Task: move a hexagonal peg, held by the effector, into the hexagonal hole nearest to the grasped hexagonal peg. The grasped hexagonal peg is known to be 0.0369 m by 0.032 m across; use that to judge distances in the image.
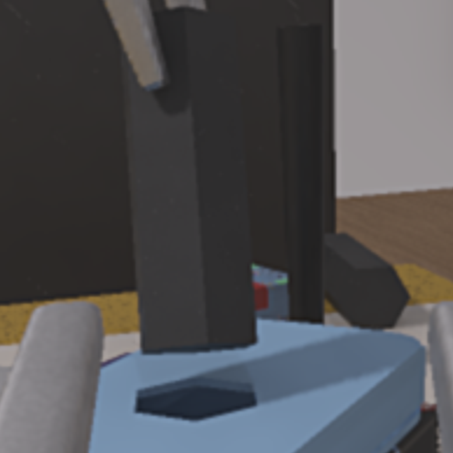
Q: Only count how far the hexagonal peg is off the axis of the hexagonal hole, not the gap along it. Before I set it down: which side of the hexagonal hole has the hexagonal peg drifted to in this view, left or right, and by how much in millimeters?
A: Right, 1.6 millimeters

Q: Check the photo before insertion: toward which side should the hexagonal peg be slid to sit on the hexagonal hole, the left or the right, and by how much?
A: The left, 1.6 mm

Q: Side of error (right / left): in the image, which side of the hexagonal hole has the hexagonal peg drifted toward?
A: Right

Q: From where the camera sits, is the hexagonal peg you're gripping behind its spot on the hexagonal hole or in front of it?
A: Behind

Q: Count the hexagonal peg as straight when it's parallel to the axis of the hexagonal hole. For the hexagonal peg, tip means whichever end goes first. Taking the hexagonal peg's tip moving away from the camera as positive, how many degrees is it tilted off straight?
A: -21°
